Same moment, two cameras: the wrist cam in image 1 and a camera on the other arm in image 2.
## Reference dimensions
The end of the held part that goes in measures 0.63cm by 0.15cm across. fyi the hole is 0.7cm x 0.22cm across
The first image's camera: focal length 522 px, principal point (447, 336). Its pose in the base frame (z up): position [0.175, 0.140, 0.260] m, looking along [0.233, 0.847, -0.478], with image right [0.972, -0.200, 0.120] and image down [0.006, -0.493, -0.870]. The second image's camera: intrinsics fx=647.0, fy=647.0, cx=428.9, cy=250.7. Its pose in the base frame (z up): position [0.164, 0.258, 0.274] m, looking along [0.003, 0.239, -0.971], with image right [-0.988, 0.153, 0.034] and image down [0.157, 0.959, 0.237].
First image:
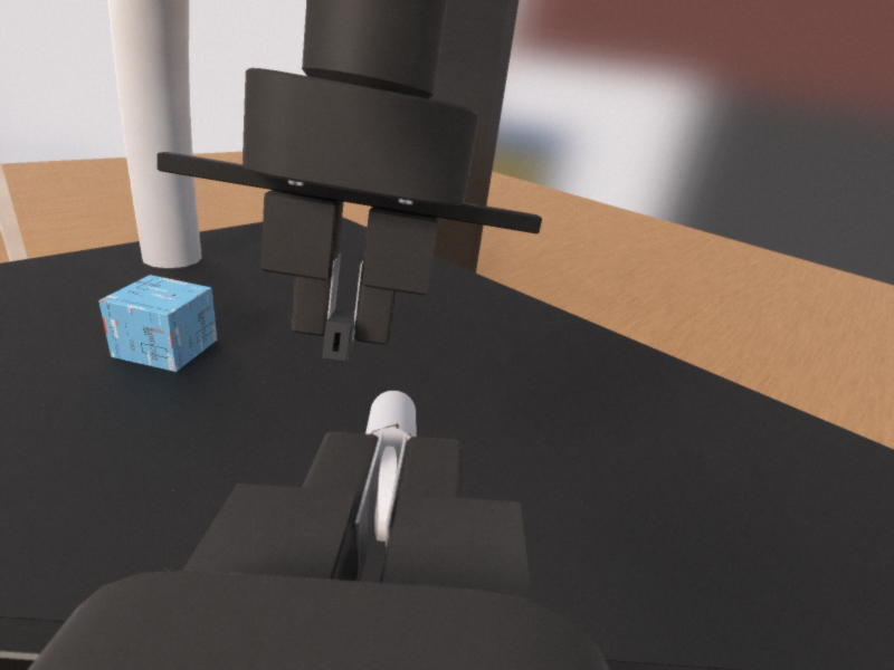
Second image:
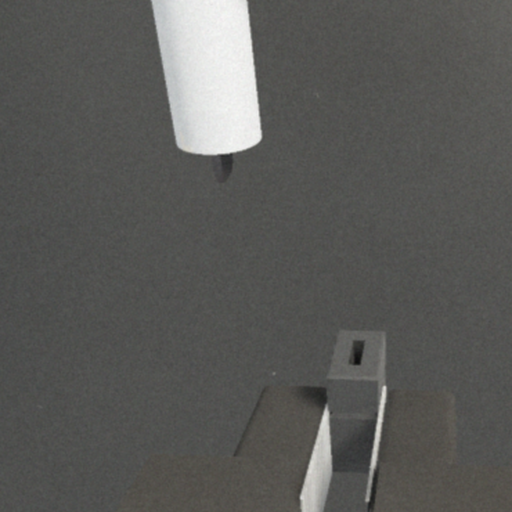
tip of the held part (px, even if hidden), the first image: (394, 404)
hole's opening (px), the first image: (336, 342)
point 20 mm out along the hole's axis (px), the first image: (327, 357)
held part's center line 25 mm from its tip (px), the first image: (390, 439)
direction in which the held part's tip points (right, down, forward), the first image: [-0.06, -0.23, 0.97]
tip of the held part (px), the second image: (225, 177)
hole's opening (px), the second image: (356, 352)
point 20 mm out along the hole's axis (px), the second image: (352, 253)
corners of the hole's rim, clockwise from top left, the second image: (353, 340), (365, 340), (360, 365), (348, 364)
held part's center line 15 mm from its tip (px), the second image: (212, 88)
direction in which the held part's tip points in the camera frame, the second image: [-0.02, 0.87, 0.49]
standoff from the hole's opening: 28.6 mm
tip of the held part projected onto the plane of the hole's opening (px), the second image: (244, 317)
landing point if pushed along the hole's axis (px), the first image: (396, 376)

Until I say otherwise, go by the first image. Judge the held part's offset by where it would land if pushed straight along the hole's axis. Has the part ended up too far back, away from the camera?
Yes

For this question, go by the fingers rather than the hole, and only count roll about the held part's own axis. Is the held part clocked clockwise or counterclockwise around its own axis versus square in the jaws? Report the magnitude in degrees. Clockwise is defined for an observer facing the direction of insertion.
clockwise, 4 degrees

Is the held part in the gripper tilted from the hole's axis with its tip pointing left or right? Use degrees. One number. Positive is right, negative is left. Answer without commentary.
0

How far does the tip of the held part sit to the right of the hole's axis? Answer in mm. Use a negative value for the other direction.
23.6

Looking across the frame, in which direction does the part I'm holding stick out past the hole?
To the right.

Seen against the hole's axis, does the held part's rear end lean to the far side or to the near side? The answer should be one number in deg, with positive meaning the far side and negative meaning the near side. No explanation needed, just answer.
0

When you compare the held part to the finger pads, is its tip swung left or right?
left
